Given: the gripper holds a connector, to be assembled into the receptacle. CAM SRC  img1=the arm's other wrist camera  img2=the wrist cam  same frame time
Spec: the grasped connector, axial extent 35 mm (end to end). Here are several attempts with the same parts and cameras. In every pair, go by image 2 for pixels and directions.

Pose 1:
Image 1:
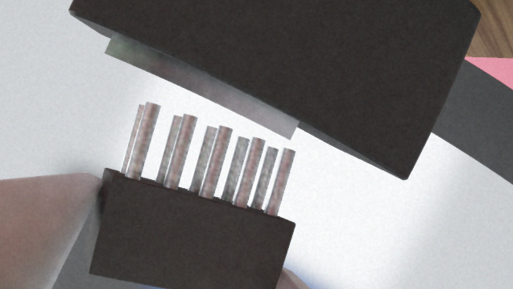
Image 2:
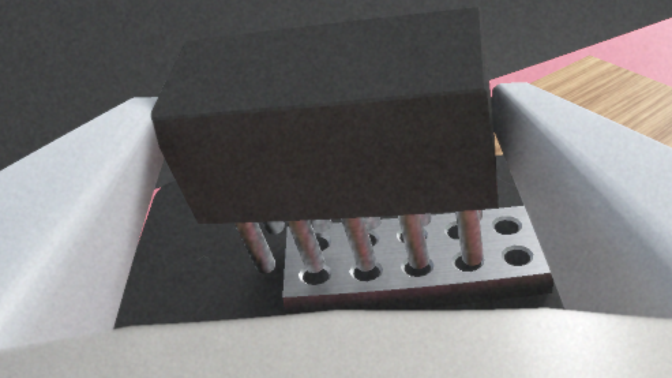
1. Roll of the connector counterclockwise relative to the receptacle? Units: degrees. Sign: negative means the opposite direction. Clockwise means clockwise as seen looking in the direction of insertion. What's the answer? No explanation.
-10
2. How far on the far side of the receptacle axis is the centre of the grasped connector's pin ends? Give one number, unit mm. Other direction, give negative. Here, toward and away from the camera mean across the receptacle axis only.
-3
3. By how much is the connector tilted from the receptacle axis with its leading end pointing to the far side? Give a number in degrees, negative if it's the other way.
11
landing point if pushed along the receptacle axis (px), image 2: (370, 263)
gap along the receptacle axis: 4 mm

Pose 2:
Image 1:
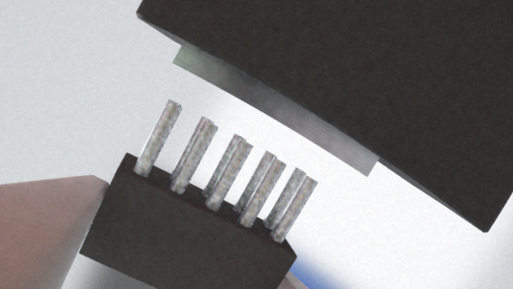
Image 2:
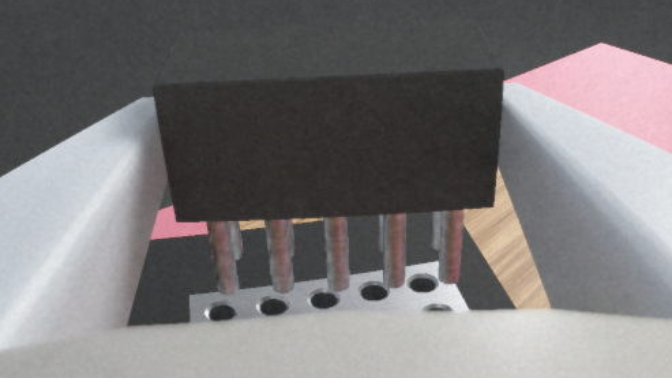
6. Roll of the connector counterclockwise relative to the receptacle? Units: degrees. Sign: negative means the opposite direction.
-9
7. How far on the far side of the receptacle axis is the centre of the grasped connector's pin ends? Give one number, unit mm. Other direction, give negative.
3
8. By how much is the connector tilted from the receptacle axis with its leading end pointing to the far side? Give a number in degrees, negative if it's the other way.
3
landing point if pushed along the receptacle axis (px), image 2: (339, 303)
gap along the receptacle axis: 7 mm
